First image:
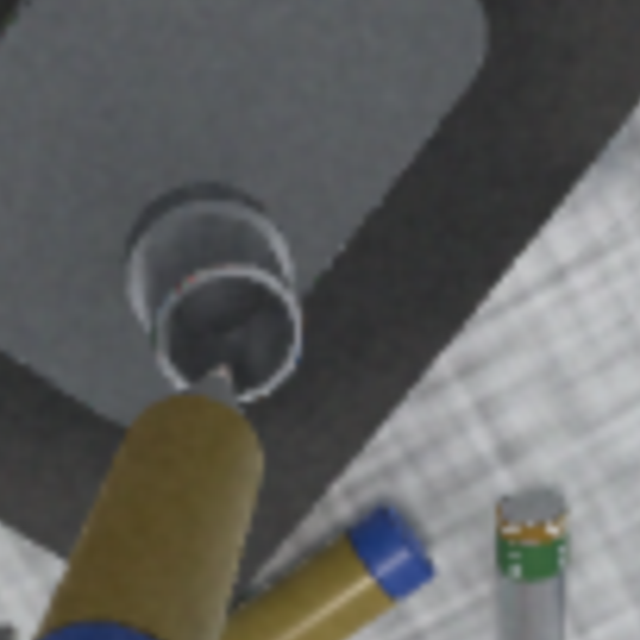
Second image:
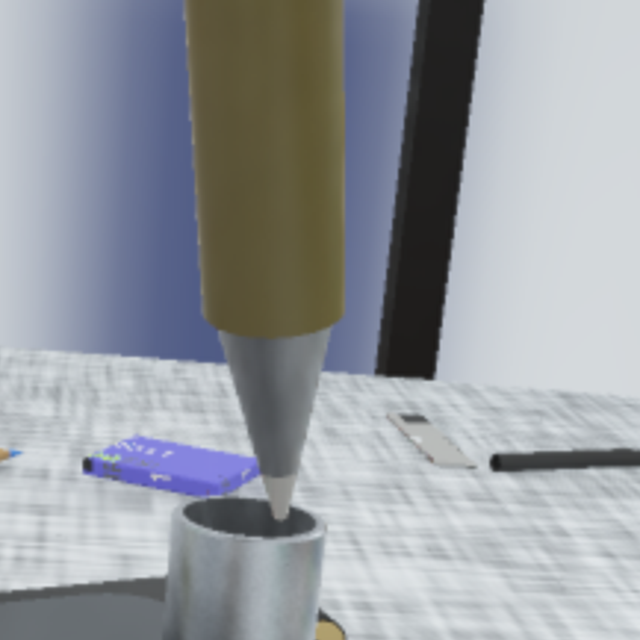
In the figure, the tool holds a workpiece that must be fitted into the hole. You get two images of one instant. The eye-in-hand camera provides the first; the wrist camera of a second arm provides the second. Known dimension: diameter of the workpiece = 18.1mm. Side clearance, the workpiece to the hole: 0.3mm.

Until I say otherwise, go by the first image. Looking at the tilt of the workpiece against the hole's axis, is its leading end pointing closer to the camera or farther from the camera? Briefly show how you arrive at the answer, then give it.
Leading end at x=222, y=372
50 mm back along its center line: x=166, y=531
If it were straight, that would be at x=276, y=543
The difference has a component of 37.7 px closer to the camera
At about 7.35 px/mm, that's 37.7 / 7.35 = 5.1 mm
Its rear end leans asin(5.1 / 50) = 6° that way, so its leading end points farther from the camera
Answer: Farther
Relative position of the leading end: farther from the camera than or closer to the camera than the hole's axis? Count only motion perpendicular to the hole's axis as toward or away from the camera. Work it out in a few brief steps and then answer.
The first image: leading end at x=222, y=372, hole at x=230, y=336
The second image: leading end at x=280, y=516, hole at x=250, y=516
Let g be the gap along the axis, d the offset away from the first image's camera, and s the offset to the right in the first image
s ≈ -2.6 mm
In the first image it looks 4.5 mm out along the axis: 0.41 g + 0.91 d + 0.01 s = 4.5
In the second image it looks 0.4 mm out along the axis: 0.96 g - 0.02 d + 0.28 s = 0.4
Solving: g = 1.3 mm, d = 4.4 mm
Answer: Farther
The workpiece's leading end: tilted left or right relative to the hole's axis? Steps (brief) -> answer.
Leading end at x=222, y=372
50 mm back along its center line: x=166, y=531
If it were straight, that would be at x=276, y=543
The difference has a component of 100.6 px left
At about 8.58 px/mm, that's 100.6 / 8.58 = 11.7 mm
Its rear end leans asin(11.7 / 50) = 14° that way, so its leading end points right
Answer: Right
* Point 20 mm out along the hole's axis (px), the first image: x=249, y=394
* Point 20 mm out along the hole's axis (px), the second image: x=263, y=374
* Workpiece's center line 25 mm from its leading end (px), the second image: x=275, y=346
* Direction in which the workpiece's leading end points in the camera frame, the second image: [0.01, 0.82, 0.58]
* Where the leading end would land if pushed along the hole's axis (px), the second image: x=279, y=525
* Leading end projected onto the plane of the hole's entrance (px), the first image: x=221, y=368
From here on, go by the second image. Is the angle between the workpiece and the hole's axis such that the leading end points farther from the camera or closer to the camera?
Farther
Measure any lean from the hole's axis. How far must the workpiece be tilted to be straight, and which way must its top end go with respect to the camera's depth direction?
13 degrees, top end away from the camera
